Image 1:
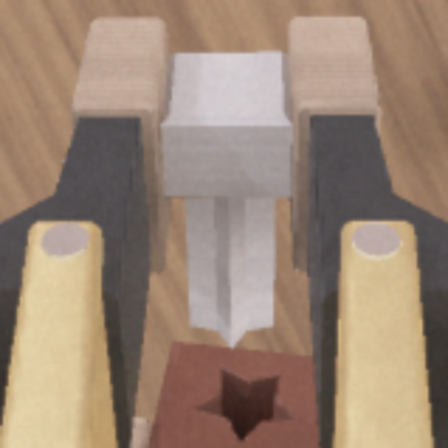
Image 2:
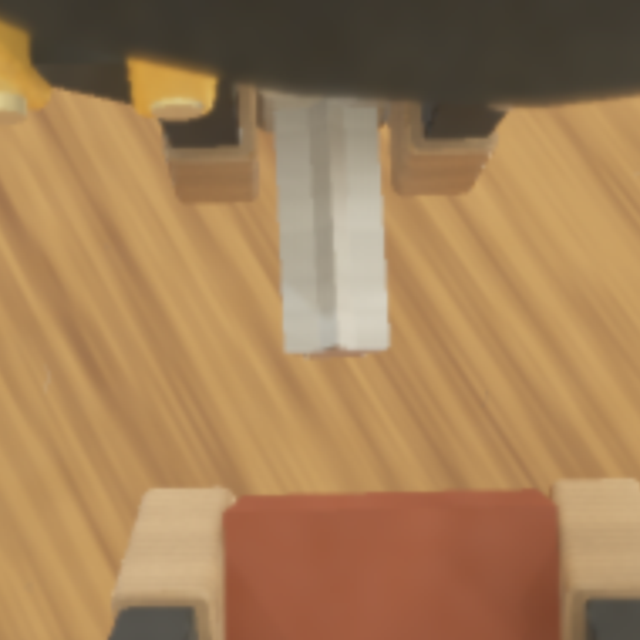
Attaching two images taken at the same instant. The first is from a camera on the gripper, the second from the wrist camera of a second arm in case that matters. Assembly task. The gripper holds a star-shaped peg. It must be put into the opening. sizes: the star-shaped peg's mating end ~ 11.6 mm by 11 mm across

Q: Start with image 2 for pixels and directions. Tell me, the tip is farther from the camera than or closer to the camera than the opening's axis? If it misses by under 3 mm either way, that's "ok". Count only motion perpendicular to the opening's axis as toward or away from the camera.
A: ok
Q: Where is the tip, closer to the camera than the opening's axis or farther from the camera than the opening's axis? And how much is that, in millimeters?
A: Closer, 1 mm
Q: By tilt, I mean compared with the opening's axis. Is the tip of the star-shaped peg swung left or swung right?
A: It's swung right.
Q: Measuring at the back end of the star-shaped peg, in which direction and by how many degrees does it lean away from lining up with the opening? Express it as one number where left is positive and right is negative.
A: +2°
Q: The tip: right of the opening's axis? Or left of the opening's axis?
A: Left
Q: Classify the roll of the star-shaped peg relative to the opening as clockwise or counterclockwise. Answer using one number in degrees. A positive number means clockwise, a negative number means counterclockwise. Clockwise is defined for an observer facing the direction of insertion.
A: -6
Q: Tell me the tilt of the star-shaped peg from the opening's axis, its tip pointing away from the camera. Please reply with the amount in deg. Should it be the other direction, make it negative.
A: 3
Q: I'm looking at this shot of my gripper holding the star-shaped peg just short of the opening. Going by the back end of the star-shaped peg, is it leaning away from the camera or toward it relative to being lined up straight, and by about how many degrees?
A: Toward the camera, 3°
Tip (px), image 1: (232, 317)
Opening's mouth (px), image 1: (246, 400)
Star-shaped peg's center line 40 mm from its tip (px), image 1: (227, 82)
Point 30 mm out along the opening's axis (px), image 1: (252, 239)
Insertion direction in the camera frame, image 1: [-0.01, 0.89, 0.45]
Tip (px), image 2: (336, 354)
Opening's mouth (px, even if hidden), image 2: (360, 501)
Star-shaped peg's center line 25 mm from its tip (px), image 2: (325, 134)
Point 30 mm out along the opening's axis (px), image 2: (356, 237)
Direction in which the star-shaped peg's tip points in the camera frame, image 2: [0.05, 1.00, -0.08]
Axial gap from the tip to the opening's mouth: 16 mm
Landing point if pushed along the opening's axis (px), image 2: (338, 501)
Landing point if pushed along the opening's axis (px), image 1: (229, 403)
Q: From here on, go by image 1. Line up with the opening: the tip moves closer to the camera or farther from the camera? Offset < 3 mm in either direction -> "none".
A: none
